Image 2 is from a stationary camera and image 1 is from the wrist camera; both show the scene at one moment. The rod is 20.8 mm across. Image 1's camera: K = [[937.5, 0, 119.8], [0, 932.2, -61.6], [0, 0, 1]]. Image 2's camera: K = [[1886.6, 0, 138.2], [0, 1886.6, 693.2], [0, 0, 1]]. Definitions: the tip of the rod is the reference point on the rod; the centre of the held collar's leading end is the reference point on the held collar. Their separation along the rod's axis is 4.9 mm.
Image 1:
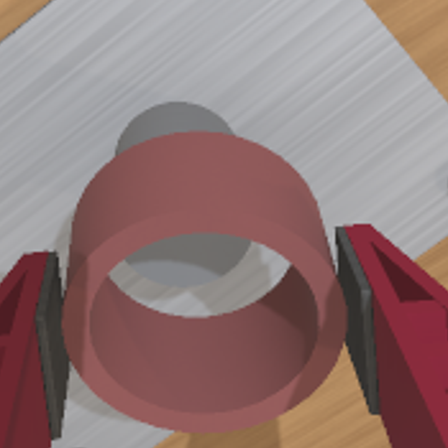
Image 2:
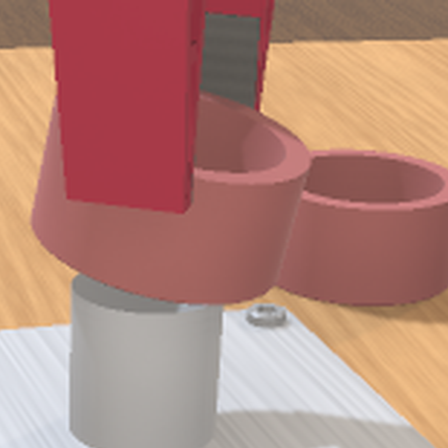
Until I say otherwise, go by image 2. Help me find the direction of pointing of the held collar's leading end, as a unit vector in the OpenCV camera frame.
[-0.22, 0.79, 0.57]

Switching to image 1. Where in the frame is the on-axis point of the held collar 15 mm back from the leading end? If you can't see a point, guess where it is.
(202, 316)

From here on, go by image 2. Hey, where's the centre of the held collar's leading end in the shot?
(155, 247)

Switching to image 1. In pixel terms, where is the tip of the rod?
(182, 220)

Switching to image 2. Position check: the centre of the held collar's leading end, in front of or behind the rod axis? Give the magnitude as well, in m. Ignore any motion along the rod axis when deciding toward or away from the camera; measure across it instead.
behind, 0.0016 m

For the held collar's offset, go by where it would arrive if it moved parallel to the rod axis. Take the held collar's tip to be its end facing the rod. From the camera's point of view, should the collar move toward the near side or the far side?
Toward the near side.

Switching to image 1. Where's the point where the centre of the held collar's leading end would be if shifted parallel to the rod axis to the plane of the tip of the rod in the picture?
(194, 220)

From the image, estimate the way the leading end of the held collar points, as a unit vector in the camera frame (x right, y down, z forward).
[0.02, -0.35, 0.94]

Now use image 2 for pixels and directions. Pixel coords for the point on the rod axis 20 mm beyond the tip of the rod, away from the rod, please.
(154, 138)

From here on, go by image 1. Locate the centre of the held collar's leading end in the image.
(196, 237)

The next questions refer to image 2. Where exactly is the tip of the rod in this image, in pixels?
(148, 286)

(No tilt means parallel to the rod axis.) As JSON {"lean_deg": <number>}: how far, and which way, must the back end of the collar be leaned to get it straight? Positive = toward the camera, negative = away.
{"lean_deg": -4}

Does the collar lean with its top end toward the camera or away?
toward

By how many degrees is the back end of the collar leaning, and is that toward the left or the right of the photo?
10°, toward the right.

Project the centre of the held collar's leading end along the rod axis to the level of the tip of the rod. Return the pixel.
(153, 282)
